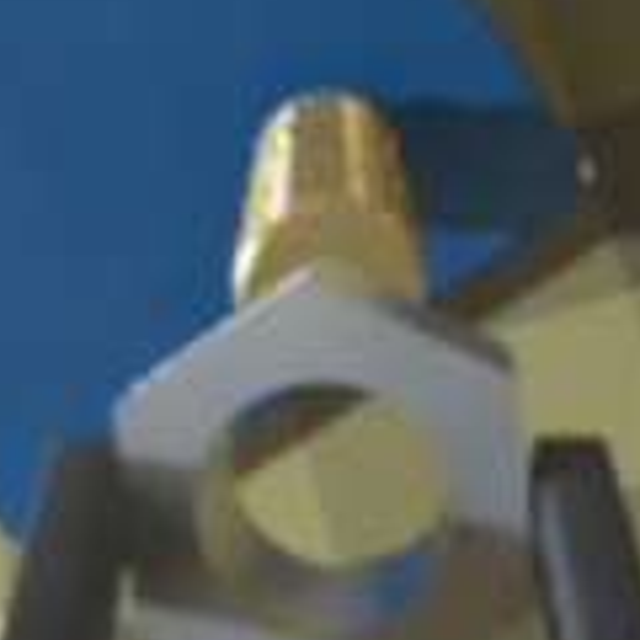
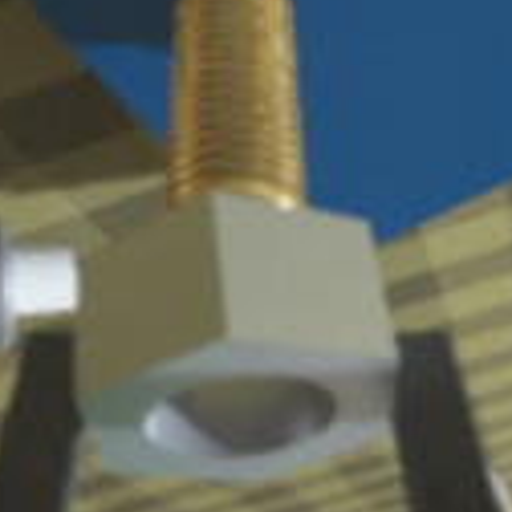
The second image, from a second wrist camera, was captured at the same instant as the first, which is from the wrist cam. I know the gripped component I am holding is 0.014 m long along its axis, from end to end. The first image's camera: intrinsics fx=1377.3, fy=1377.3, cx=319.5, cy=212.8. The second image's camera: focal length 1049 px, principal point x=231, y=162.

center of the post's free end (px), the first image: x=331, y=292
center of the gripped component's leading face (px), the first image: x=341, y=456
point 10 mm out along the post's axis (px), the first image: x=332, y=336
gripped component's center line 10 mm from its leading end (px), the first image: x=328, y=493
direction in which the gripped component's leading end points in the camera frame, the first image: [0.10, -0.07, 0.99]
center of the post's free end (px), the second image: x=234, y=240
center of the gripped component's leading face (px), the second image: x=227, y=281
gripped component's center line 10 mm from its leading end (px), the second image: x=239, y=380
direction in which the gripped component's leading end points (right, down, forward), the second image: [-0.10, -0.79, 0.61]
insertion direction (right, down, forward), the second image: [0.00, -0.65, 0.76]
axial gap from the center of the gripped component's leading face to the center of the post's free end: 13.5 mm
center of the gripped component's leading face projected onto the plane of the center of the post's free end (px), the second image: x=228, y=184
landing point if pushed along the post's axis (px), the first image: x=338, y=384
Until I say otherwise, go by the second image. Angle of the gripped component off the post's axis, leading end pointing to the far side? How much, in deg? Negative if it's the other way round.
-12
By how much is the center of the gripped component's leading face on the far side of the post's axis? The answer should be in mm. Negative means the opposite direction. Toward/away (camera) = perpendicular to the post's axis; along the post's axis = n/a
-8.0
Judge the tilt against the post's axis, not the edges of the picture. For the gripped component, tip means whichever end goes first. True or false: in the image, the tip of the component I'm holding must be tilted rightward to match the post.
True
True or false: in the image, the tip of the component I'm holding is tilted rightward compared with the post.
False
